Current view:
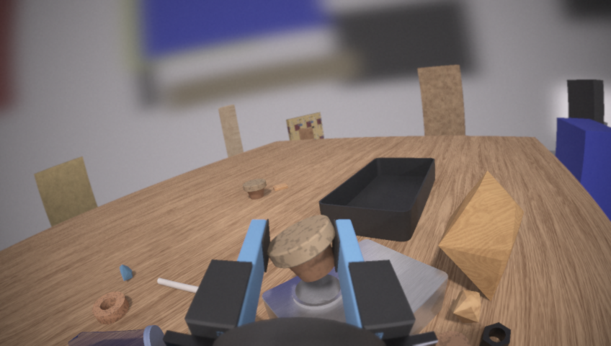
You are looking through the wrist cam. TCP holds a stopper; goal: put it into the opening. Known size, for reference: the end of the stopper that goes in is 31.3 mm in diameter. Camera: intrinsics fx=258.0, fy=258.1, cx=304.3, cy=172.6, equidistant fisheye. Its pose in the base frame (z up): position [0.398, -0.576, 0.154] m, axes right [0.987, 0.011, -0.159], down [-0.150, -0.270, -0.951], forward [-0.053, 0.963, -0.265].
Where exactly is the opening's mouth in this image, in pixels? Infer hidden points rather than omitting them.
[317, 287]
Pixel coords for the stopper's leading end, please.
[318, 269]
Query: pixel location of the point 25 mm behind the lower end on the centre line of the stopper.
[299, 238]
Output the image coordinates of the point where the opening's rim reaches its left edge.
[295, 291]
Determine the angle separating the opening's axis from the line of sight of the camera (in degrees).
49°
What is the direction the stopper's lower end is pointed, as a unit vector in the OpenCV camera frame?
[0.48, 0.87, 0.13]
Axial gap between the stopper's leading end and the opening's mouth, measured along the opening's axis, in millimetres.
16.4 mm
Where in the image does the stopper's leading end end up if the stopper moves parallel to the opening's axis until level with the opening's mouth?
[321, 287]
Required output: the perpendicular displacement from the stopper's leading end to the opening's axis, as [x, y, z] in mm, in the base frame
[-2.3, 0.4, 0.0]
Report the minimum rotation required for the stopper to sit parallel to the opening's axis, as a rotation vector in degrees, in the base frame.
[6, 19, 0]
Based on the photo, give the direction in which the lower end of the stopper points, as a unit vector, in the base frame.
[0.33, -0.11, -0.94]
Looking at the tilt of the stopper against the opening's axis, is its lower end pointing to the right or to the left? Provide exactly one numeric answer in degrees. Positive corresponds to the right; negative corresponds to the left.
19
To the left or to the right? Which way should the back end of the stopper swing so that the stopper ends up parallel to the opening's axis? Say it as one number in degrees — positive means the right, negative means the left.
19
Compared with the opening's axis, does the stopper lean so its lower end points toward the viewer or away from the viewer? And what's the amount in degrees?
Toward, 8°
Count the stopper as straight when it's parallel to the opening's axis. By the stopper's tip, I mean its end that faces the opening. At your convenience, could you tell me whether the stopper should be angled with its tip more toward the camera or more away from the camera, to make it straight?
Away
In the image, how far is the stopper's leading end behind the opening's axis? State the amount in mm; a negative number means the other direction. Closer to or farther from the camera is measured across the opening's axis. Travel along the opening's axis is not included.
-0.6
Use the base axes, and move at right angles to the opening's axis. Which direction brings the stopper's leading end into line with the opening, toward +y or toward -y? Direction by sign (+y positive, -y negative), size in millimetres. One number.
0.4
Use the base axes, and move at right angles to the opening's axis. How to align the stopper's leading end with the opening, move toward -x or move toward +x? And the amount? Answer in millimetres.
-x, 2.3 mm
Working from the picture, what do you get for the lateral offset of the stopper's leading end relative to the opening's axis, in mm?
2.3 mm
